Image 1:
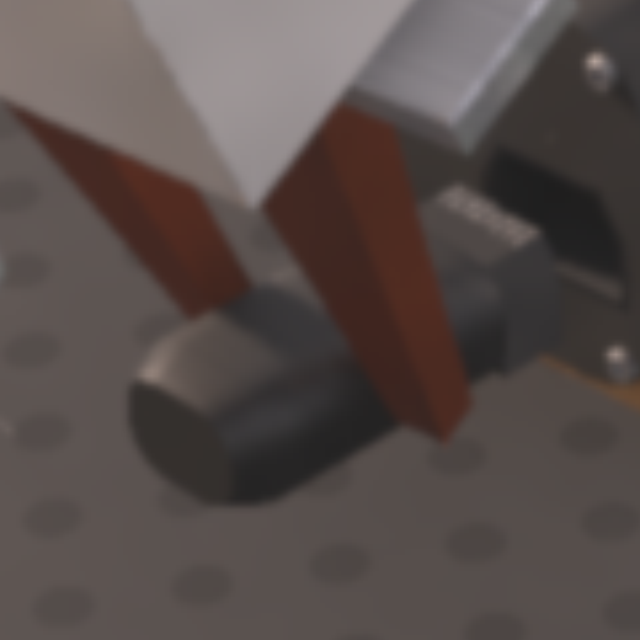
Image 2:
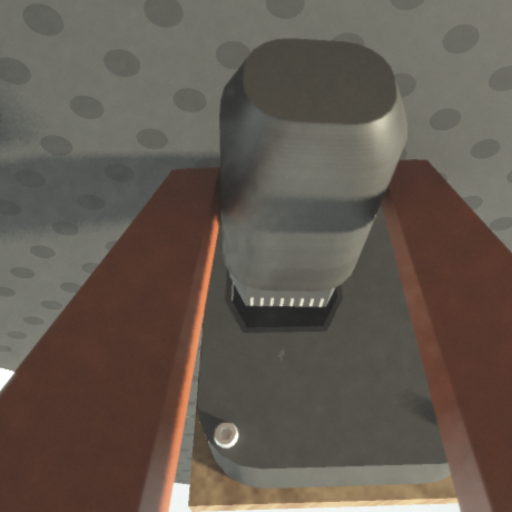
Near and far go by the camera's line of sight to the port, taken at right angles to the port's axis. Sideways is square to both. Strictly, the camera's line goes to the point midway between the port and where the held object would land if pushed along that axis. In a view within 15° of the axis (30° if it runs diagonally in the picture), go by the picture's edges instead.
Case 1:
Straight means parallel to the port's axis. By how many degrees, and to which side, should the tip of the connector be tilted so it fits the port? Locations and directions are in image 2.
4.4° to the right
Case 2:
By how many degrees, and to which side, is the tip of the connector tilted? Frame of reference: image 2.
4.4° to the left
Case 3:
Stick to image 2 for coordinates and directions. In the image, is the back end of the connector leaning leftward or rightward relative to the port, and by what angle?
Rightward, 4.4°
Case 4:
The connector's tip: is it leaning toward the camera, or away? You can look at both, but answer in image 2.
away
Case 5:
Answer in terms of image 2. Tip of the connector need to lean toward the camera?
Yes
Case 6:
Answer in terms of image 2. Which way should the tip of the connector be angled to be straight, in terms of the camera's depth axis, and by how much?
Toward the camera, 3.7°
